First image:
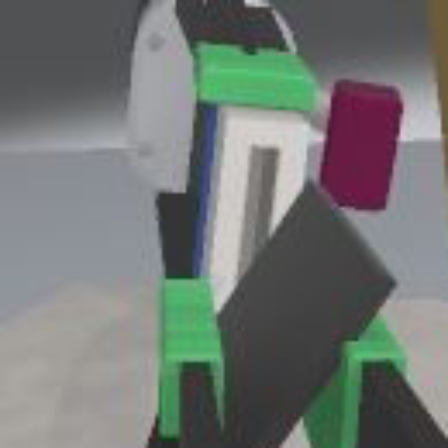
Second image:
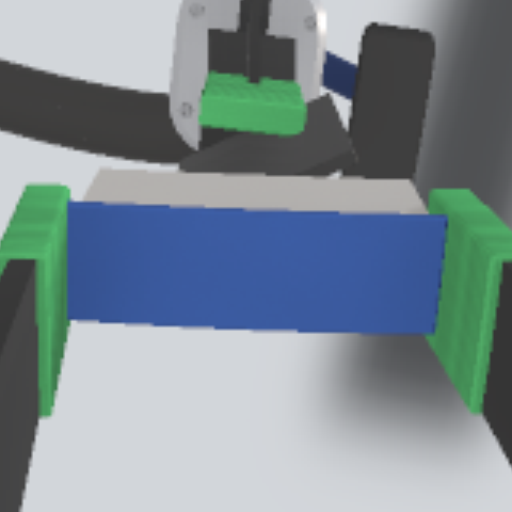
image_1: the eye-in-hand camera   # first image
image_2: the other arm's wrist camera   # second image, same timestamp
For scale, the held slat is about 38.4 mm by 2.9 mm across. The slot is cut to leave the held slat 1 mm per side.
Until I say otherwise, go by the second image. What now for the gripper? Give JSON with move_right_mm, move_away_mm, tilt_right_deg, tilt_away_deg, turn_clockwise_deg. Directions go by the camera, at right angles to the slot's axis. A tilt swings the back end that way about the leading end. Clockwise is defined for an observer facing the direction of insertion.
{"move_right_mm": -1.1, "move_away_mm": -2.2, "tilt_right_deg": 0, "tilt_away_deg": 0, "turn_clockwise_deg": -27}
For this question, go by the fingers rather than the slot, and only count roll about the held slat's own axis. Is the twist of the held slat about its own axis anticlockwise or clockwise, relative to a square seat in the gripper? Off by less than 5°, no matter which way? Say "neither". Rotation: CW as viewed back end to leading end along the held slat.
clockwise
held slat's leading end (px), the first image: (250, 280)
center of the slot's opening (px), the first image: (252, 259)
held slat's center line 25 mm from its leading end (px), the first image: (265, 330)
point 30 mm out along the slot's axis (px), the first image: (270, 311)
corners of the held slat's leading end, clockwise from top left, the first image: (309, 177), (323, 187), (193, 377), (178, 368)
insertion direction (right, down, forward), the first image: [0.02, -0.15, 0.99]
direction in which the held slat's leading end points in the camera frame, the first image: [0.02, -0.15, 0.99]
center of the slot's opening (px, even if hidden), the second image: (253, 218)
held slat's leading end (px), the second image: (259, 199)
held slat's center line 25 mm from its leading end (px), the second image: (258, 163)
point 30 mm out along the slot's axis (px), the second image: (252, 169)
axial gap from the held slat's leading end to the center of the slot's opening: 17.8 mm
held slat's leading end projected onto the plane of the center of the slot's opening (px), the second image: (259, 231)
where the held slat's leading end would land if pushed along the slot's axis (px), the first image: (241, 251)
